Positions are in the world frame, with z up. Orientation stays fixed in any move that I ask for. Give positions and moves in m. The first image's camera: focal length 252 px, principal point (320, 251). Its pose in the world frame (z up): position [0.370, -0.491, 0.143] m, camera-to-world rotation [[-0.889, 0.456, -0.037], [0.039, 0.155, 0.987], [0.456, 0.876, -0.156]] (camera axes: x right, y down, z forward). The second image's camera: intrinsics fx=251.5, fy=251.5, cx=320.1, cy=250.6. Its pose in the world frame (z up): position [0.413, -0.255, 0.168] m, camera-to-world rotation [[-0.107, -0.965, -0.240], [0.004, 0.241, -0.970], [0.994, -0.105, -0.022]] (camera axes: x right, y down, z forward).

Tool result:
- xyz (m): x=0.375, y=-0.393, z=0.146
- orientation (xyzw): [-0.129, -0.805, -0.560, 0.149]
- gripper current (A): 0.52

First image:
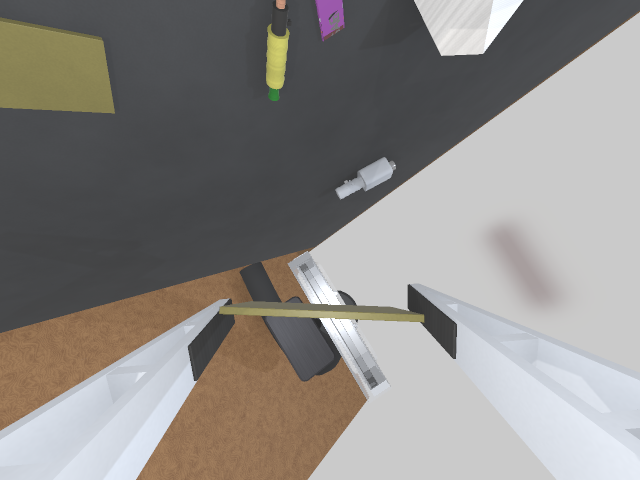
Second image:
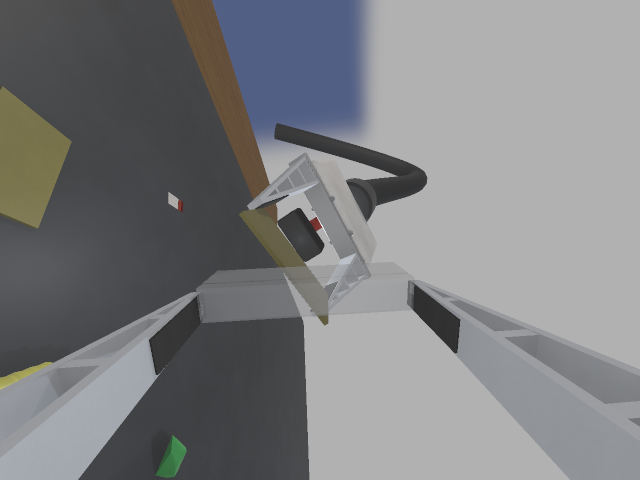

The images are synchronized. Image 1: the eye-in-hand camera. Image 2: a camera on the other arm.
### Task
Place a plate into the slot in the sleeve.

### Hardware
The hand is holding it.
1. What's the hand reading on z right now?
0.146 m
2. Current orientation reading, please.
[-0.129, -0.805, -0.560, 0.149]
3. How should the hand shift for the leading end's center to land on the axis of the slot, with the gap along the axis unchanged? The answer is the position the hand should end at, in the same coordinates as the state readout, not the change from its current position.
x=0.372, y=-0.394, z=0.156
